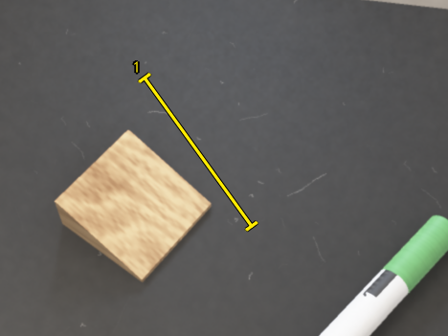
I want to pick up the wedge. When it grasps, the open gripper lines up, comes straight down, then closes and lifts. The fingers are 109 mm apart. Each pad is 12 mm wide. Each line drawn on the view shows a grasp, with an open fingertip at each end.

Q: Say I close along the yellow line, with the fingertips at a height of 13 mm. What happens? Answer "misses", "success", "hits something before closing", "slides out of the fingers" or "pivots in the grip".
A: misses
